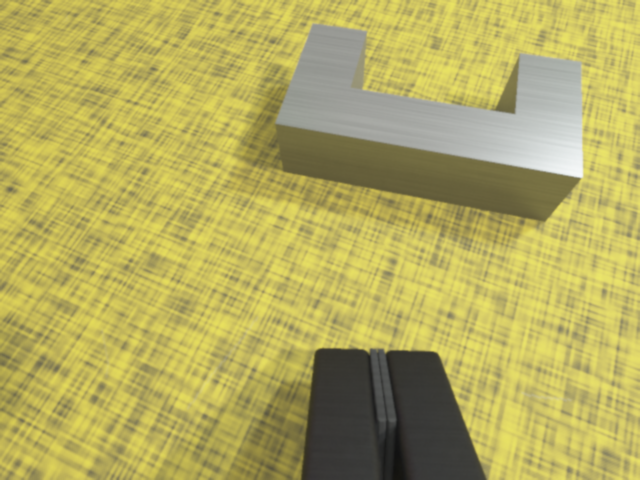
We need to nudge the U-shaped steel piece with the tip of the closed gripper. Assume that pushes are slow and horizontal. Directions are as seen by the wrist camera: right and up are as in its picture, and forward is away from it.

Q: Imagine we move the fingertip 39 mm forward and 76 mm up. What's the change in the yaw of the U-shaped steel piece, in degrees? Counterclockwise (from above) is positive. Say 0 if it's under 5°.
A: -26

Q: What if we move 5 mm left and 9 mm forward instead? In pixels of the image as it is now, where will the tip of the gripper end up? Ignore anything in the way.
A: (354, 368)

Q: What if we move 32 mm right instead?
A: (499, 377)
